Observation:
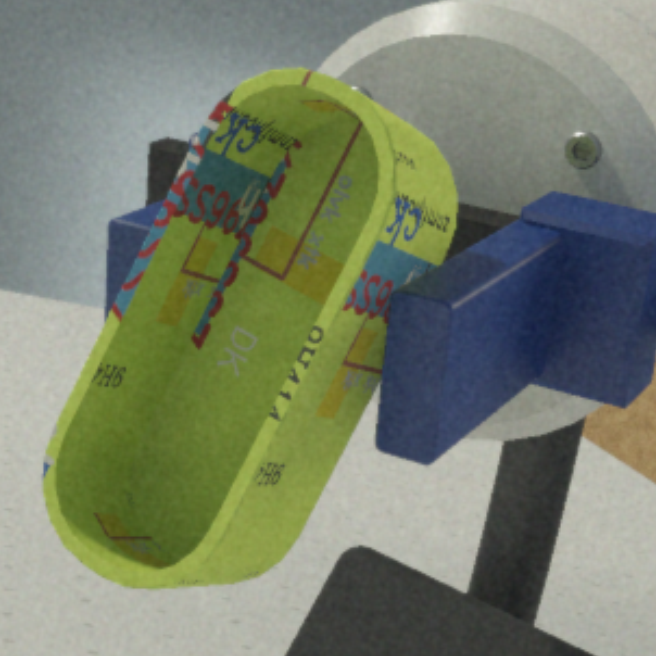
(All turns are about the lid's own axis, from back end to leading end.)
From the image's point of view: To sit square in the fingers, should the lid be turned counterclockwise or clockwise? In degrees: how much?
Counterclockwise, 13 deg
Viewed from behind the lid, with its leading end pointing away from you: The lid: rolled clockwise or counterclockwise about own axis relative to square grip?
Counterclockwise
